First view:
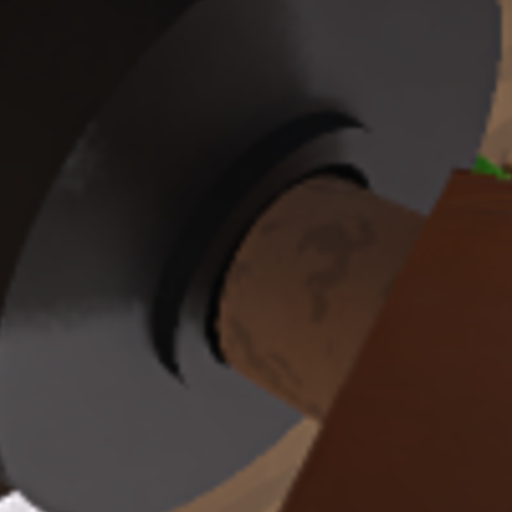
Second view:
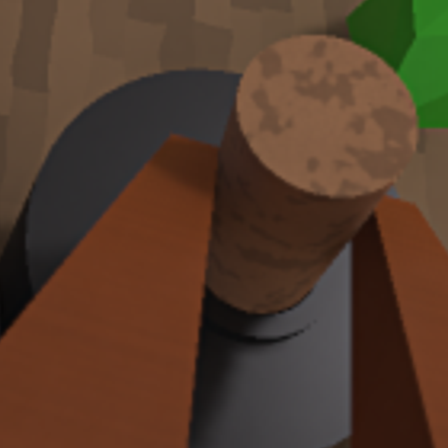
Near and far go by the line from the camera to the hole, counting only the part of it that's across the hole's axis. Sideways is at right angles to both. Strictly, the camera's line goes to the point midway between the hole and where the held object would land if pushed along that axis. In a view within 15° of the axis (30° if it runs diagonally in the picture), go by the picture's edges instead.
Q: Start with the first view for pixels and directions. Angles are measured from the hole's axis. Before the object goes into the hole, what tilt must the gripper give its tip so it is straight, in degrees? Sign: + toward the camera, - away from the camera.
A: +5.1°
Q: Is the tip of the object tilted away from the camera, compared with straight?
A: Yes
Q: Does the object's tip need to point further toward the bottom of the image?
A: No
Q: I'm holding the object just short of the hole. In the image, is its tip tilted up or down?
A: Down
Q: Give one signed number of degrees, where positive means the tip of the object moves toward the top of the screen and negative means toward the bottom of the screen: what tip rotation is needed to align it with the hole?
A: 7.2
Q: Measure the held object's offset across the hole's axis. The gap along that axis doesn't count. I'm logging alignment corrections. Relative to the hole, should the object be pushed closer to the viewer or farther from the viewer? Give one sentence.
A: It should be pushed farther from the viewer.
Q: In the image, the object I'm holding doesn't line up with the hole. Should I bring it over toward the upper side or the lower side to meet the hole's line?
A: upper
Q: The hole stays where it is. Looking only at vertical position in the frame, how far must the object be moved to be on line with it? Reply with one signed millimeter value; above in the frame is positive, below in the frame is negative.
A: +0.7 mm
